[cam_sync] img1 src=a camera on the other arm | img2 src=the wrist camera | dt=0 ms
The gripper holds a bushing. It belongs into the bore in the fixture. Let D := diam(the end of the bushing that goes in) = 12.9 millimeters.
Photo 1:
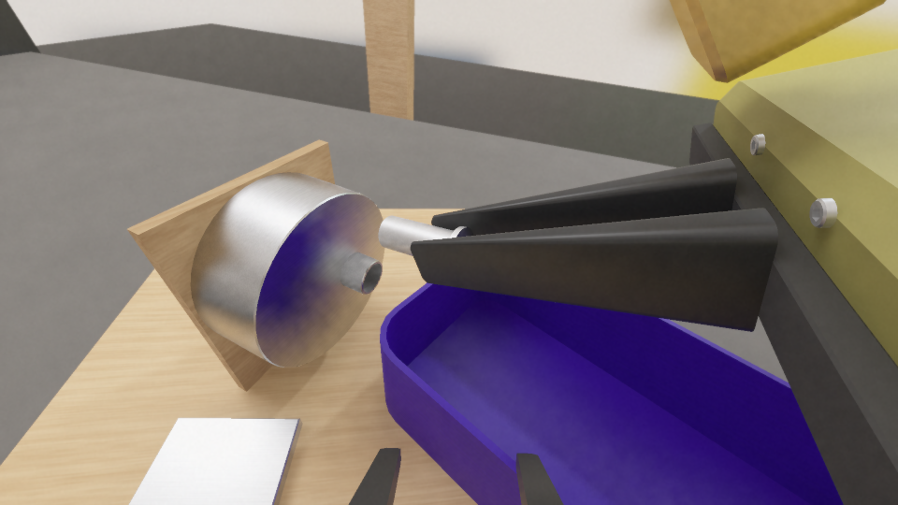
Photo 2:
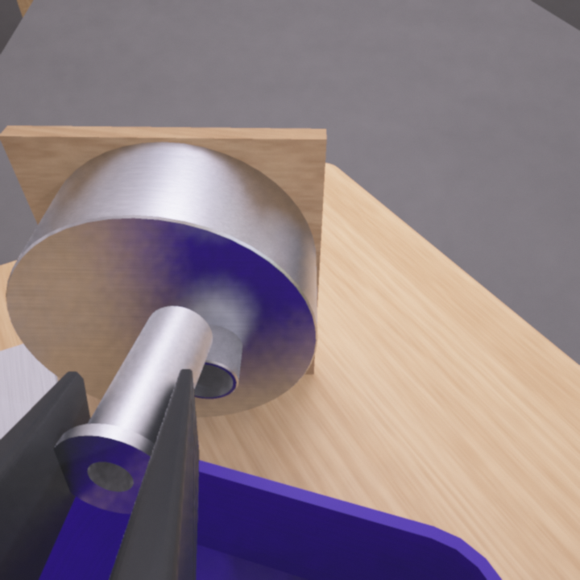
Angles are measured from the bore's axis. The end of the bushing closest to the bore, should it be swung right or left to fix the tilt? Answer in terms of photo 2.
It should be swung left.
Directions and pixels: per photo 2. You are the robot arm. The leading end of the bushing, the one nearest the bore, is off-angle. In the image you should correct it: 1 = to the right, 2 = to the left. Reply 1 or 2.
2
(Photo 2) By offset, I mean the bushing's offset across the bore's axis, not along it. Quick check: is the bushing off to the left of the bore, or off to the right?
It's off to the left.
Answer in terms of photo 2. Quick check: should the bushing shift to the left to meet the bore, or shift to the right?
It should shift to the right.
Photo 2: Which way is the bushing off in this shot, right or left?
It's off to the left.
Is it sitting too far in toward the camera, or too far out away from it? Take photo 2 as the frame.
Too far in toward the camera
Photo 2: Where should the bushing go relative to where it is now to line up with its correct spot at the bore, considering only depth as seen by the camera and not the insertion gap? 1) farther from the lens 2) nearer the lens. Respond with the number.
1
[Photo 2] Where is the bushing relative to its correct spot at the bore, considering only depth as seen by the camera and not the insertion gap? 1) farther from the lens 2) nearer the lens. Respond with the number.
2
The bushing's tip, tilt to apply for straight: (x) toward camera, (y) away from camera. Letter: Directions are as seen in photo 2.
x
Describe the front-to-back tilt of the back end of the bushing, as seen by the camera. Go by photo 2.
Leaning toward the camera
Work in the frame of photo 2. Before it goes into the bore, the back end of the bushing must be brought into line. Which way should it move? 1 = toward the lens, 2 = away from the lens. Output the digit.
2
